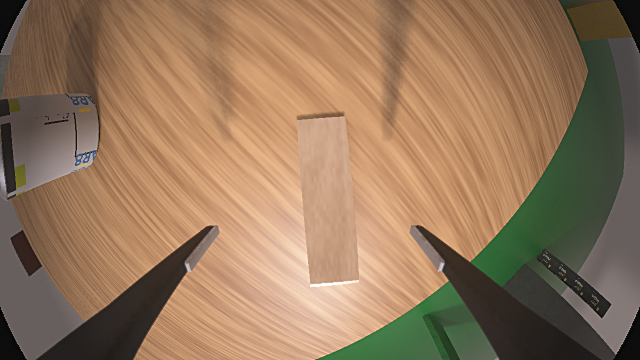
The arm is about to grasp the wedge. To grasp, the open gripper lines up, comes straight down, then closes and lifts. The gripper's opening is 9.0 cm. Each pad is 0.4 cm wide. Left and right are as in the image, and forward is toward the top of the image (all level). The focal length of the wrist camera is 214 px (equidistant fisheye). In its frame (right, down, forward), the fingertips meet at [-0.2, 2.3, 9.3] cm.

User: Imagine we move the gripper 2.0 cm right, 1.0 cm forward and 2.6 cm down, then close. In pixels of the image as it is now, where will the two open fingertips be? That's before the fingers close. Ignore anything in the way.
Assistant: [268, 191] and [424, 190]

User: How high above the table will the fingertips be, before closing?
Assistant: 2.1 cm

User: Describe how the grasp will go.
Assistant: The fingers miss it, and close on air.

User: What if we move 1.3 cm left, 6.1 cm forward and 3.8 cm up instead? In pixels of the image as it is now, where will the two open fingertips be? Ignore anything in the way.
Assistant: [113, 92] and [447, 72]

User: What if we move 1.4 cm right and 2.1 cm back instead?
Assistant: [252, 267] and [424, 261]

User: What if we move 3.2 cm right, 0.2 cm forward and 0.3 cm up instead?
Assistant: [283, 229] and [464, 221]
